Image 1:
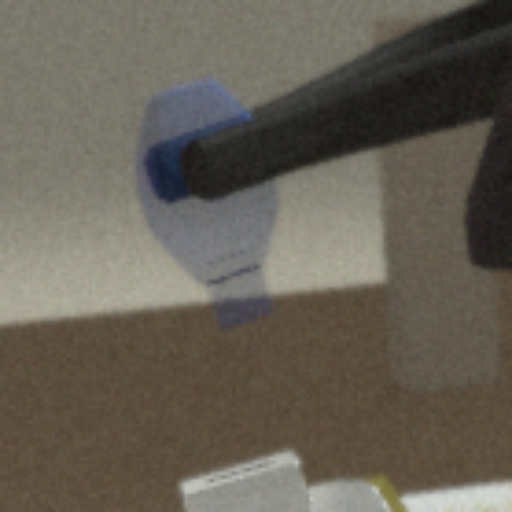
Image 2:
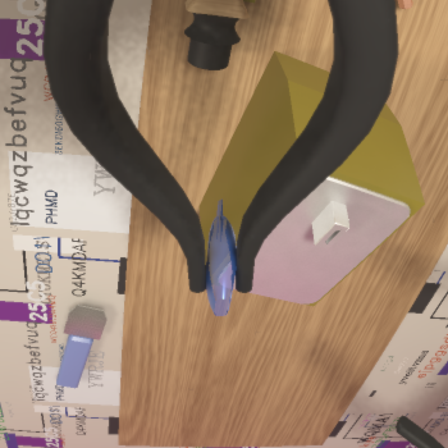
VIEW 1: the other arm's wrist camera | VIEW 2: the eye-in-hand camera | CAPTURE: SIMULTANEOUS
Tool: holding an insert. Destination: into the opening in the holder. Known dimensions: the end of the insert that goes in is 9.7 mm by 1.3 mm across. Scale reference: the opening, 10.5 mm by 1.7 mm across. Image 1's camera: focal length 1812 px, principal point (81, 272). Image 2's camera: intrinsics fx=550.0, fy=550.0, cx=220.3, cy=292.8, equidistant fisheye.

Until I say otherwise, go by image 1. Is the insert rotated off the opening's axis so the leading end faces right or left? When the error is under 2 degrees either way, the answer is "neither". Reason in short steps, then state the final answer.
Leading end at (245, 321)
30 mm back along its center line: (195, 138)
If it were straight, that would be at (192, 139)
The difference has a component of 3.7 px right
At about 6.45 px/mm, that's 3.7 / 6.45 = 0.6 mm
Its tail end leans asin(0.6 / 30) = 1° that way, so its leading end points left
So: neither
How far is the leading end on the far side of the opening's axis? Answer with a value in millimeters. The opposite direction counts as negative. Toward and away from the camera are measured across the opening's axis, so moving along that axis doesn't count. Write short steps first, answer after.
Image 1: leading end at (245, 321), opening at (238, 472)
Image 2: leading end at (219, 207), opening at (332, 236)
Let g be the gap along the axis, d the offset away from image 1's camera, and s the offset to the right in image 1
s ≈ 7.2 mm
In image 1 it looks 22.4 mm out along the axis: 0.96 g + 0.27 d = 22.4
In image 2 it looks -35.1 mm across the axis (right is positive): -0.77 d + 0.63 s = -35.1
Solving: g = 8.9 mm, d = 51.5 mm
So: 51.5
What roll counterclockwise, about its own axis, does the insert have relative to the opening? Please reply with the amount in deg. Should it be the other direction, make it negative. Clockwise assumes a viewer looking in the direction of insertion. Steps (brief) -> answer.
Across its leading end, its midline runs from (220, 330) to (270, 312)
Matched to the opening, that would run from (218, 328) to (272, 313)
So it's rolled about 18° counterclockwise
So: 18
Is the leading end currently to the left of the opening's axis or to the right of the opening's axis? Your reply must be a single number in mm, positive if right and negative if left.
7.2
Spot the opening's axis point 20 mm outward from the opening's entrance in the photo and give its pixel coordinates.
(194, 328)
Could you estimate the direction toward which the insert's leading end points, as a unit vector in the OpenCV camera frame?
[0.27, 0.95, 0.15]
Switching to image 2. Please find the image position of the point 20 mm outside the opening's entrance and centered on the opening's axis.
(338, 280)
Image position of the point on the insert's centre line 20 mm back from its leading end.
(220, 257)
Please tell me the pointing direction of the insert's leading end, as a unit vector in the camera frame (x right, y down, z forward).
[-0.02, -0.85, 0.53]
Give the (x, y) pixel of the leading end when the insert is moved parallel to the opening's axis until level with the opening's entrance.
(219, 187)
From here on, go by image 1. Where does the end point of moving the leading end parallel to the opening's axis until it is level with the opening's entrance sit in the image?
(261, 375)
